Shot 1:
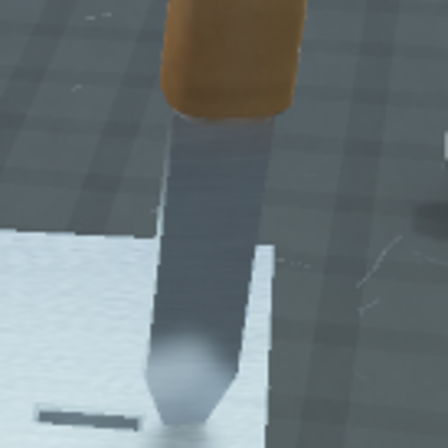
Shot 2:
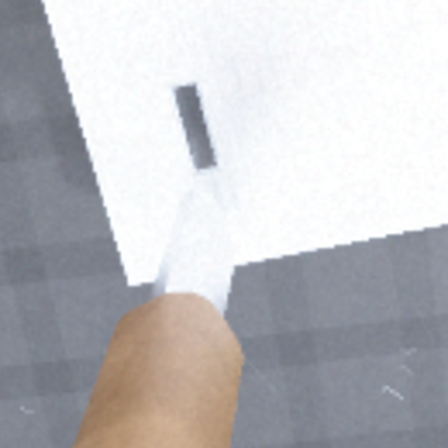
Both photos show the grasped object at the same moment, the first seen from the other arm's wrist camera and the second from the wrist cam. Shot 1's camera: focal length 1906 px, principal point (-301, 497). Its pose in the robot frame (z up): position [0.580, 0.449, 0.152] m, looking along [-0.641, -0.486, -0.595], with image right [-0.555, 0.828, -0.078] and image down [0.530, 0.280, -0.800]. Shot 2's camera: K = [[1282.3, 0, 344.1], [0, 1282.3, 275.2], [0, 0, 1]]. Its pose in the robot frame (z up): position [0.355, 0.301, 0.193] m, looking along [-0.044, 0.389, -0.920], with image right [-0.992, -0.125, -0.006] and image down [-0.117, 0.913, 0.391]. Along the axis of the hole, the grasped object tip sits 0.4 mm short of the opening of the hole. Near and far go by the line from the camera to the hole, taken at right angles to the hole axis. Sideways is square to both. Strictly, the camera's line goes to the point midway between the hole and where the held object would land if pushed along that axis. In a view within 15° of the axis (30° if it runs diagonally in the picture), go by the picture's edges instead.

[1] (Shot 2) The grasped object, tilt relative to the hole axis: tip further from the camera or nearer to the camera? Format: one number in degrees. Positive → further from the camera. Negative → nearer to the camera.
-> -1
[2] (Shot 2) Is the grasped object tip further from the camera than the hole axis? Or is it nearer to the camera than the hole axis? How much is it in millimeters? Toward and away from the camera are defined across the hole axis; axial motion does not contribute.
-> further, 11 mm
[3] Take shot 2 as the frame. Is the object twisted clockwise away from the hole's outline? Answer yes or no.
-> No
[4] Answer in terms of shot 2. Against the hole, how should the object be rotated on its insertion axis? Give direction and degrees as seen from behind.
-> Clockwise 16°
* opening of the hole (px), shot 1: (88, 416)
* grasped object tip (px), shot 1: (183, 421)
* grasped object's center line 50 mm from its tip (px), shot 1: (225, 87)
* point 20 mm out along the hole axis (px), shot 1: (95, 293)
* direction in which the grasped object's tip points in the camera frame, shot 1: [0.05, 0.80, 0.60]
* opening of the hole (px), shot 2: (194, 128)
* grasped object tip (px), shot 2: (213, 205)
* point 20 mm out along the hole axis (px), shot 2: (178, 168)
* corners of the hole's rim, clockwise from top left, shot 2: (171, 89), (194, 84), (216, 167), (194, 172)
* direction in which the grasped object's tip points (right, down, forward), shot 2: [0.00, -0.42, 0.91]
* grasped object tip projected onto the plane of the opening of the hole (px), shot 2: (214, 204)
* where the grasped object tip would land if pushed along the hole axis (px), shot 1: (182, 424)
